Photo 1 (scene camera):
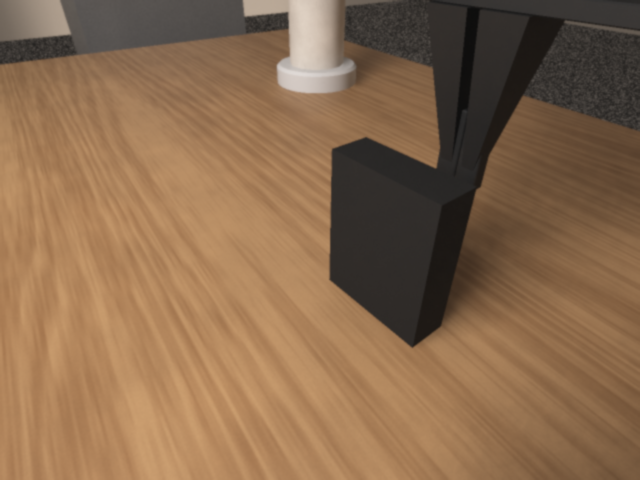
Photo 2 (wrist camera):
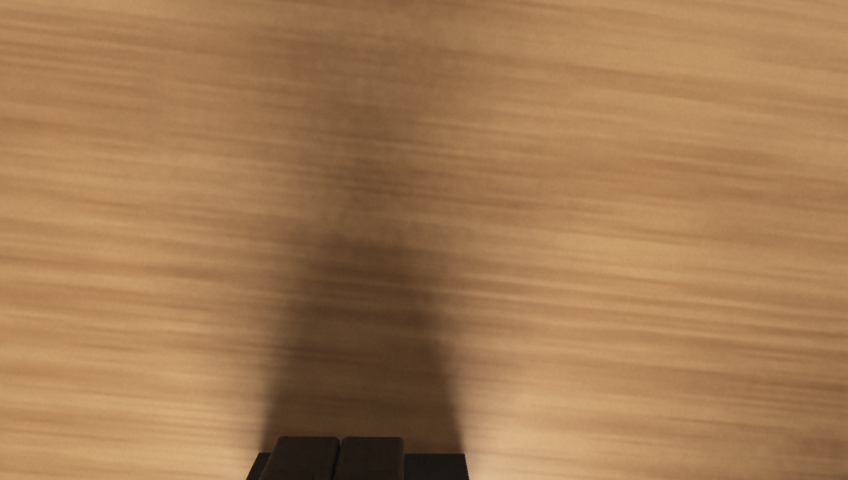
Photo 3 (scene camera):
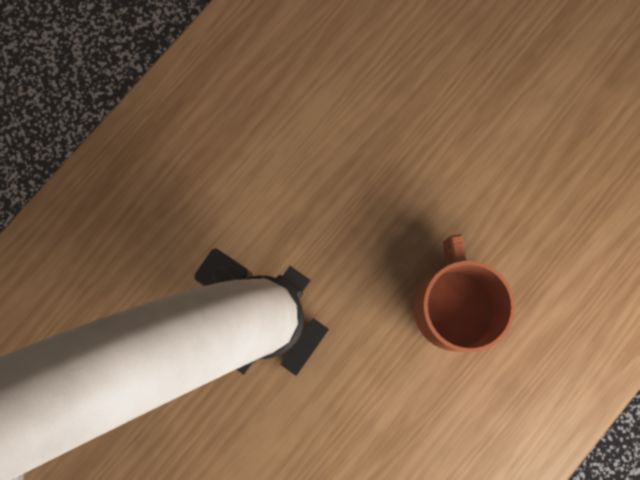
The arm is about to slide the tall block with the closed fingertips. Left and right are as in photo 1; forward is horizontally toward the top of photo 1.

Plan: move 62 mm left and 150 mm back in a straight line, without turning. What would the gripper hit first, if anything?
The tall block
